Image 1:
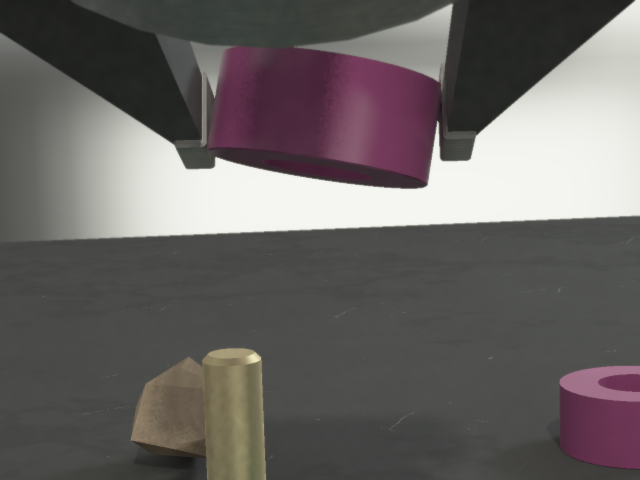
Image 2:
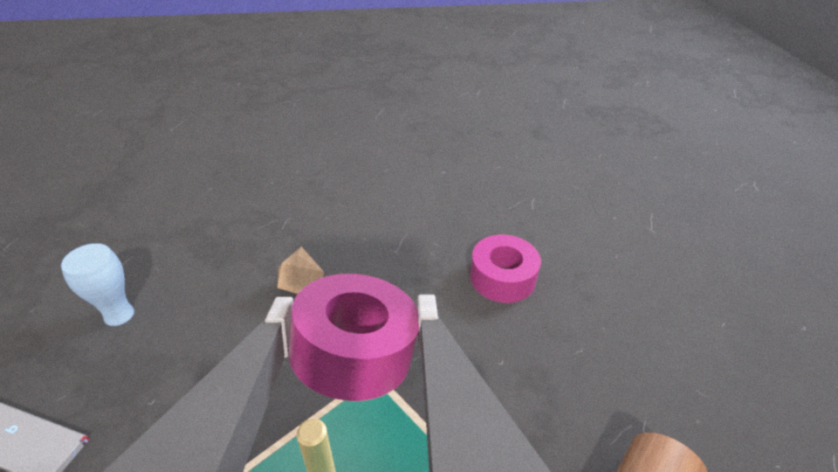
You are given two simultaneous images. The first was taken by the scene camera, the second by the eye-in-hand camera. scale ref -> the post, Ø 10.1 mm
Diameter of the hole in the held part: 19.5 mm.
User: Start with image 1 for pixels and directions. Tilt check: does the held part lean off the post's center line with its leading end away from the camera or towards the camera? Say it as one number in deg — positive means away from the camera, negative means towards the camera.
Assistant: -10
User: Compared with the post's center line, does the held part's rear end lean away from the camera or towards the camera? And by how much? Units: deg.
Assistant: away, 10°
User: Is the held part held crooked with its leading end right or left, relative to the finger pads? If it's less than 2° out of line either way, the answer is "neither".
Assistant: left
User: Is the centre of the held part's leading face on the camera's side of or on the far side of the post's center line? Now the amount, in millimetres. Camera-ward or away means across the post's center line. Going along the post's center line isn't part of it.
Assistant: far side, 9.3 mm
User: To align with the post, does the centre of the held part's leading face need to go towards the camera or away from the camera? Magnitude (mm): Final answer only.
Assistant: towards, 9.3 mm
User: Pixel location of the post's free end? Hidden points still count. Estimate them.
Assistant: (231, 353)
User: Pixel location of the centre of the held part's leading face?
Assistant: (316, 169)
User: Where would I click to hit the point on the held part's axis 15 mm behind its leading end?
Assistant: (330, 85)
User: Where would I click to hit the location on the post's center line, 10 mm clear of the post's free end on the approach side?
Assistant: (228, 295)
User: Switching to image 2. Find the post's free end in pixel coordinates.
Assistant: (311, 430)
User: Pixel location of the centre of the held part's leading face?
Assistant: (350, 353)
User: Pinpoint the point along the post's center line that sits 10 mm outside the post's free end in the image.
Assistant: (307, 415)
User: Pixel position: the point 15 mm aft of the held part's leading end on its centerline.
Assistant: (356, 317)
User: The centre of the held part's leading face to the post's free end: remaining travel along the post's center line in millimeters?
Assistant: 30.1 mm
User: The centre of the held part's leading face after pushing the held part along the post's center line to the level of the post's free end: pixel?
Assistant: (357, 402)
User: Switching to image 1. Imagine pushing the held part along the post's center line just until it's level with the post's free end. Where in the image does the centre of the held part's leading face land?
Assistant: (322, 338)
